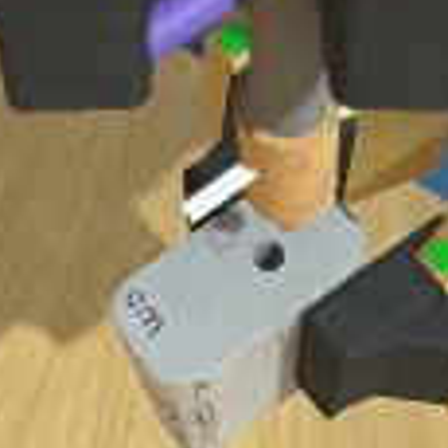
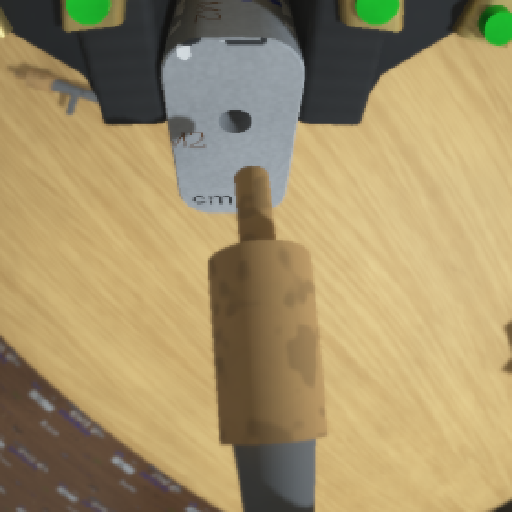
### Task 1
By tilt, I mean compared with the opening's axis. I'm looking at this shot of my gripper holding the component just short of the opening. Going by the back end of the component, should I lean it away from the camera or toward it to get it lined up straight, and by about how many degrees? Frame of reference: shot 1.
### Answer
Away from the camera, 5.9°

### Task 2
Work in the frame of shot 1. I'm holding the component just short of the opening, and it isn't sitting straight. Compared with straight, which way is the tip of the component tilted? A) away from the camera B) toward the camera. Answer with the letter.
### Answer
A

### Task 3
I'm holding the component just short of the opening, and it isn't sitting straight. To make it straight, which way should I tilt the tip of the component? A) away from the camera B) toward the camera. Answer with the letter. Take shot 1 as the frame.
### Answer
B

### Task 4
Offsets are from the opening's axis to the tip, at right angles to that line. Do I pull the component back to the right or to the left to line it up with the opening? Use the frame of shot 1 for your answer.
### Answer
left

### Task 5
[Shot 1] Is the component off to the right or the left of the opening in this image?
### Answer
The right

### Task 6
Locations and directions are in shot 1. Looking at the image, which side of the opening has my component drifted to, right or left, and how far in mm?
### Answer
Right, 2.4 mm

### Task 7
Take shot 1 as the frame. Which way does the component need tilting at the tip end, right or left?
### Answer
Left

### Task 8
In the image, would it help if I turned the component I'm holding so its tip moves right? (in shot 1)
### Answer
No
